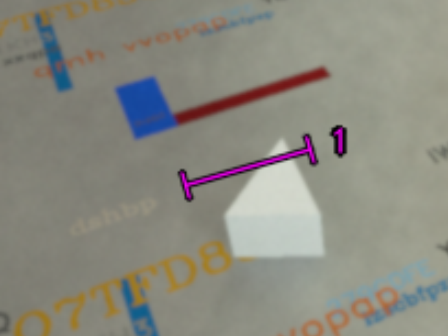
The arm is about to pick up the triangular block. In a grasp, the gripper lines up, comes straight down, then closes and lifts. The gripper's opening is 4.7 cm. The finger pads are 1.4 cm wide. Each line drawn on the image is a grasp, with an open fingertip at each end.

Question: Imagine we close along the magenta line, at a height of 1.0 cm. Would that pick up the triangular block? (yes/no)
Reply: yes
